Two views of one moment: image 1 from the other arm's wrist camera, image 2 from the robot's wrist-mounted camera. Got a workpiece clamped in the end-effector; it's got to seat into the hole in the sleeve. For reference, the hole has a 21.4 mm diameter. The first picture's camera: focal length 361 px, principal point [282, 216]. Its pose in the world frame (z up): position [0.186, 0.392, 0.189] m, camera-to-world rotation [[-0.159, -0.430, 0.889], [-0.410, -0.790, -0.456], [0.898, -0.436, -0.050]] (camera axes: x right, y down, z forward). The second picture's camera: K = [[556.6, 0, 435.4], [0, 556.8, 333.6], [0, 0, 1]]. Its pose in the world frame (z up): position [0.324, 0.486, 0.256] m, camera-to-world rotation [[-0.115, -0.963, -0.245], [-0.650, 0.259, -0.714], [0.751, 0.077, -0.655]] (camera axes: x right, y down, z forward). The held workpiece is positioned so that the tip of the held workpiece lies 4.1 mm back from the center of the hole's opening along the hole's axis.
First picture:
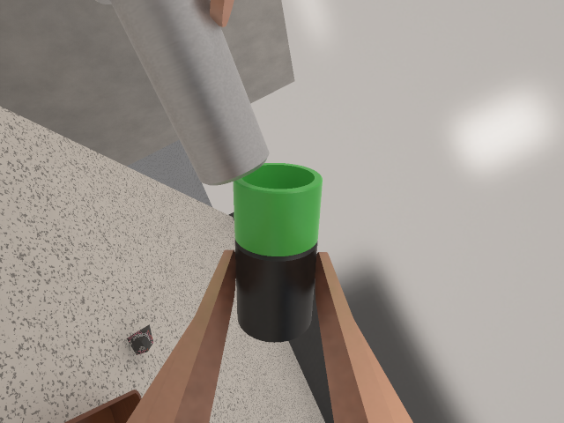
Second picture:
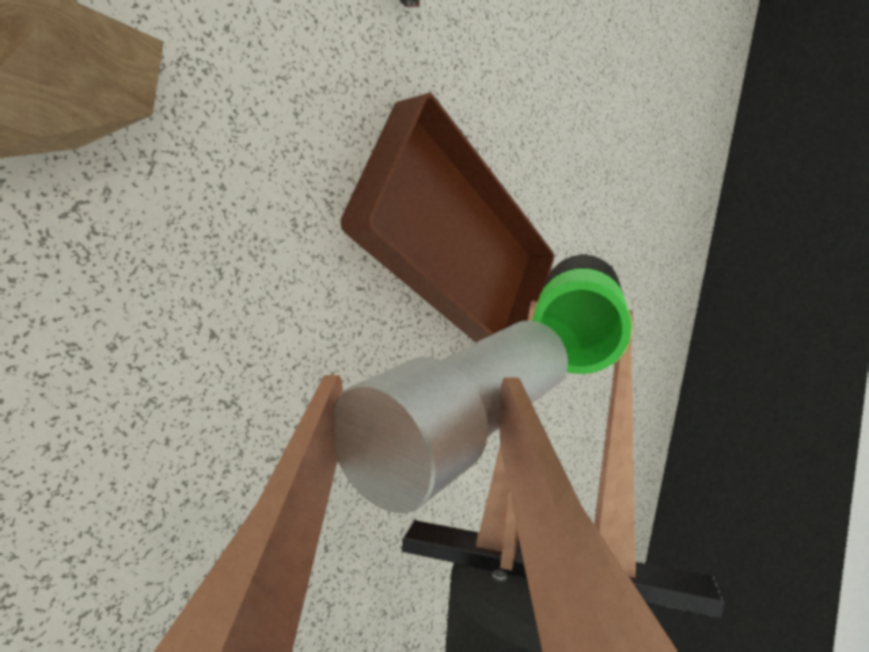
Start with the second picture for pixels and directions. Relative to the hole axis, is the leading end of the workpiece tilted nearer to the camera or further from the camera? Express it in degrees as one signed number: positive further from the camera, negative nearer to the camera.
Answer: -3

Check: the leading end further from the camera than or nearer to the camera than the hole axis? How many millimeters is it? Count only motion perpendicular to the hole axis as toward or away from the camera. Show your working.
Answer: The second picture: leading end at [534, 355], hole at [580, 328]
The first picture: leading end at [236, 169], hole at [277, 175]
Let g be the gap along the axis, d the offset away from the second picture's camera, and s the offset to the right in the second picture
s ≈ -10.7 mm
In the second picture it looks 7.6 mm out along the axis: 0.26 g + 0.96 d + 0.13 s = 7.6
In the first picture it looks 1.4 mm out along the axis: 0.95 g - 0.33 d - 0.02 s = 1.4
Solving: g = 4.1 mm, d = 8.3 mm
Final answer: further, 8.3 mm

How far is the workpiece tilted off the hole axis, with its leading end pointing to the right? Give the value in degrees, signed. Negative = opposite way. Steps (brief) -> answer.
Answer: Leading end at [534, 355]
50 mm back along its center line: [421, 423]
If it were straight, that would be at [511, 437]
The difference has a component of 93.4 px to the left
At about 5.16 px/mm, that's 93.4 / 5.16 = 18.1 mm
Its back end leans asin(18.1 / 50) = 21° that way, so its leading end points to the right
Final answer: 21

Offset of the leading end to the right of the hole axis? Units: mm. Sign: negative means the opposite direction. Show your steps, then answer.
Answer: Leading end at [534, 355], hole at [580, 328]
Gap along the axis ≈ 4.1 mm
Pushed straight in, it lands at [535, 351]
Its miss has a component of 40.3 px to the left
Scale that way ≈ 3.77 px/mm
Offset = 40.3 / 3.77 = 10.7 mm
Final answer: -10.7

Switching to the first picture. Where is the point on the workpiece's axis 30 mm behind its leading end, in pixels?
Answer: [185, 53]

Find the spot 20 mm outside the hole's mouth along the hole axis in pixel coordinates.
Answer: [279, 104]

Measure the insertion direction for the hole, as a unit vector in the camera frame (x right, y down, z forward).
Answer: [-0.03, 0.90, 0.43]

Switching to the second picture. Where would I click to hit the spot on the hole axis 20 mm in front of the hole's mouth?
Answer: [579, 350]

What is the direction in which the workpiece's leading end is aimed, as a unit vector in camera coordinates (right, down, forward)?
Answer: [0.59, -0.24, 0.77]

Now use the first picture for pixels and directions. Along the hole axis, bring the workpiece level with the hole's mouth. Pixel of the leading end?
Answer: [236, 183]
